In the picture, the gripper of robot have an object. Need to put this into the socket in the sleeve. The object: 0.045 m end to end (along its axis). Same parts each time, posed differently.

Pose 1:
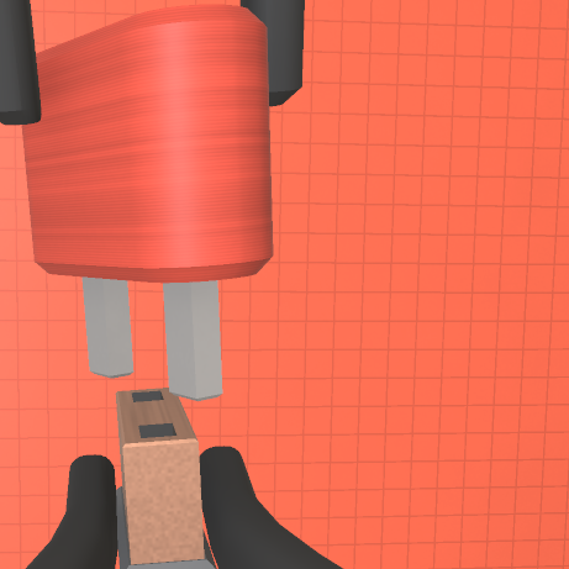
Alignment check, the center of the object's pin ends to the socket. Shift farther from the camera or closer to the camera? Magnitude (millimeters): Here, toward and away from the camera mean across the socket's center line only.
5 mm farther
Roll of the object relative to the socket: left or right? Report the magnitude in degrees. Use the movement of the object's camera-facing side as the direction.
28° right
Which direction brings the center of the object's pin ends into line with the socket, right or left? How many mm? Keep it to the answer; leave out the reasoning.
0 mm
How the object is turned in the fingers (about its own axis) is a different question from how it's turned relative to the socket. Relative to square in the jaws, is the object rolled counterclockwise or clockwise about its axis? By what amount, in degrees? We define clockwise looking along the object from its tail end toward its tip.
29° counterclockwise
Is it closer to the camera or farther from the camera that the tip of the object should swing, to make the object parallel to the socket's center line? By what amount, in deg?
0°
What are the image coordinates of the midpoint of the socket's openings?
(151, 412)
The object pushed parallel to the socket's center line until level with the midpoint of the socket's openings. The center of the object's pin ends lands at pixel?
(152, 419)
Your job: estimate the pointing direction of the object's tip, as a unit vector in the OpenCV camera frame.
[0.07, 0.96, 0.26]

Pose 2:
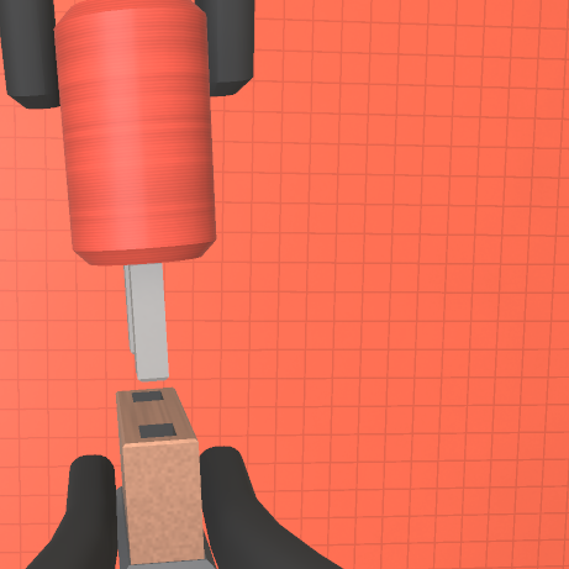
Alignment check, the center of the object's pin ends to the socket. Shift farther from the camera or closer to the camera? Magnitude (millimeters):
0 mm
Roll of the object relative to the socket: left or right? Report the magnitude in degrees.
0°
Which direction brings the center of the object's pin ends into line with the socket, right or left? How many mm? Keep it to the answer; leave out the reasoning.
0 mm
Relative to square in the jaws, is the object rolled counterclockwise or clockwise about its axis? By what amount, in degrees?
0°
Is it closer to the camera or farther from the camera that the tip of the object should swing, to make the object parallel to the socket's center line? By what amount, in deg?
0°
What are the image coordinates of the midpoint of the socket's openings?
(151, 412)
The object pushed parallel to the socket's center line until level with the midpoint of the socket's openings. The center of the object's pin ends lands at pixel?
(150, 411)
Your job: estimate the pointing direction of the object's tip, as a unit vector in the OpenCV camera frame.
[0.07, 0.96, 0.26]

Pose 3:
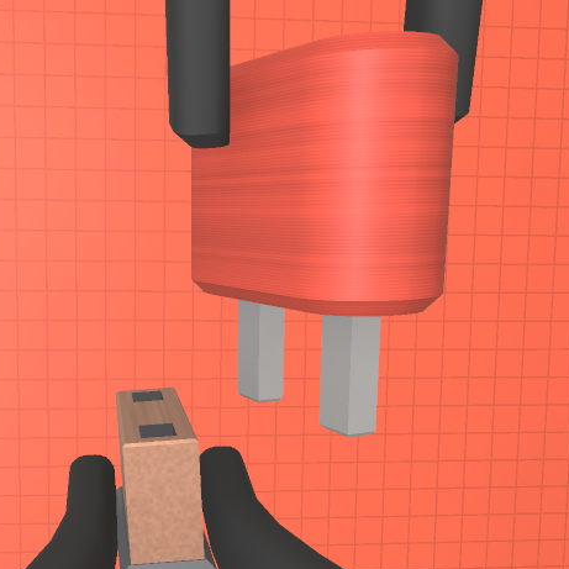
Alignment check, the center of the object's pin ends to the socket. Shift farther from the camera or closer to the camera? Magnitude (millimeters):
7 mm farther
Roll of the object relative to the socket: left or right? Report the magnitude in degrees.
19° right
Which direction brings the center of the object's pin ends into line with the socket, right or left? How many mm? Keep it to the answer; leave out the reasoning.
21 mm left
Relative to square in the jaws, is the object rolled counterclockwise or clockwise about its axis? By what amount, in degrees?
19° counterclockwise
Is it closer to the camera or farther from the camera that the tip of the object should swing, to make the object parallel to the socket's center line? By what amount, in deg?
0°
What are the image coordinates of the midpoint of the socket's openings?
(151, 412)
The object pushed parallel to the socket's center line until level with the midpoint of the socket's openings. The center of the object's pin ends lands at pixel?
(299, 416)
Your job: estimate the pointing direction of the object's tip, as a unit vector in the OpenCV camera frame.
[0.02, 0.97, 0.26]

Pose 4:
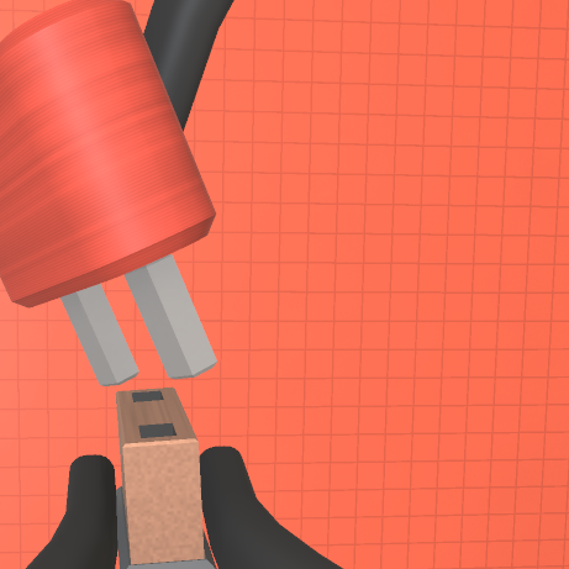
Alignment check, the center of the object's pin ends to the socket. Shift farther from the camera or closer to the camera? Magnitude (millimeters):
4 mm farther
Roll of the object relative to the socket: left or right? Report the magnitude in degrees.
27° right
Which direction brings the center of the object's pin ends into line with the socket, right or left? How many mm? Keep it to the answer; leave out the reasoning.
1 mm left
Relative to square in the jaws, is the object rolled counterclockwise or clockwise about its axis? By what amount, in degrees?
6° clockwise
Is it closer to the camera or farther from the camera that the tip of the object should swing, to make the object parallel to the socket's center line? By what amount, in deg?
2° farther
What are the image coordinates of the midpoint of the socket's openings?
(151, 412)
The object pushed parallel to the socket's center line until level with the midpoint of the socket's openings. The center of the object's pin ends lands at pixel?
(157, 418)
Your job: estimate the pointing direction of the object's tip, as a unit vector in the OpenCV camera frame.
[0.40, 0.89, 0.21]

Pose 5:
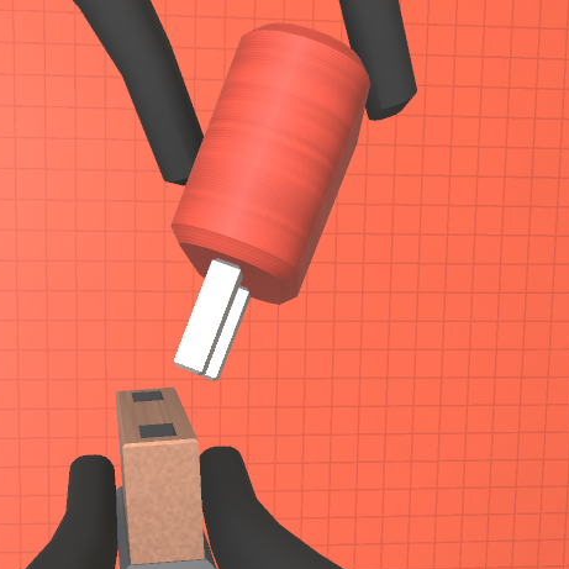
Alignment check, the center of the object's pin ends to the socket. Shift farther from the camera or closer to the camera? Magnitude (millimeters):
6 mm closer
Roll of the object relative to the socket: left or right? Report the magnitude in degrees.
15° left
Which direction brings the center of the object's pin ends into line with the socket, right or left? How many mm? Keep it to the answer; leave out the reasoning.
7 mm left
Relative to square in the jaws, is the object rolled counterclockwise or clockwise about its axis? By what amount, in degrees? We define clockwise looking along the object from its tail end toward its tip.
9° counterclockwise
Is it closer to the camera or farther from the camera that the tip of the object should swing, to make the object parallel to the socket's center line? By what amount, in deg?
11° farther
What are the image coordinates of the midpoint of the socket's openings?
(151, 412)
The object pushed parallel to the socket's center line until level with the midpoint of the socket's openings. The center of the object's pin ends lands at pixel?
(198, 400)
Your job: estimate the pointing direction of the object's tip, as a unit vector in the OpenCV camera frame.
[-0.35, 0.93, 0.09]

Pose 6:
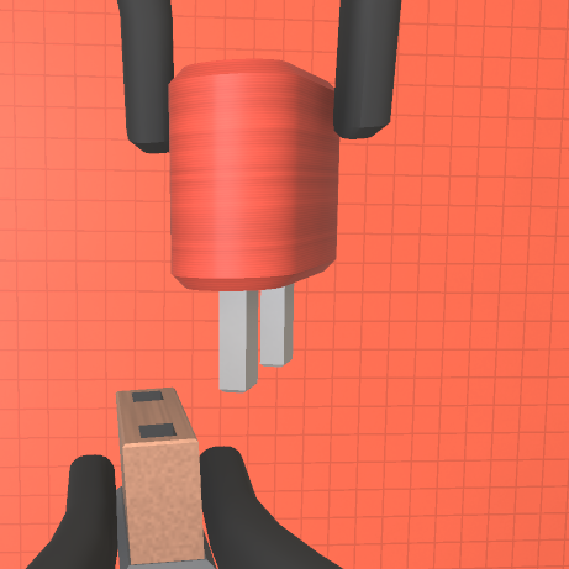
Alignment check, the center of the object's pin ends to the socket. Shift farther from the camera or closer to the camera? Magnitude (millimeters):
16 mm closer
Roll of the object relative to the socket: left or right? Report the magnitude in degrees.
26° left
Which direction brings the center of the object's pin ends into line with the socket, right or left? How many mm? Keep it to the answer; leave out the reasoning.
16 mm left
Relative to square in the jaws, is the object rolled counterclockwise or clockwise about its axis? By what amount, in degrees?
25° clockwise
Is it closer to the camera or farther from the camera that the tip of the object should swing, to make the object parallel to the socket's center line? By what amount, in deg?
0°
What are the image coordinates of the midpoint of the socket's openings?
(151, 412)
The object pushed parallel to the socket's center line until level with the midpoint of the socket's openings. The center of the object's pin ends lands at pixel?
(259, 383)
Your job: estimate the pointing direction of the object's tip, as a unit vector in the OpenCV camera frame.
[0.03, 0.97, 0.26]
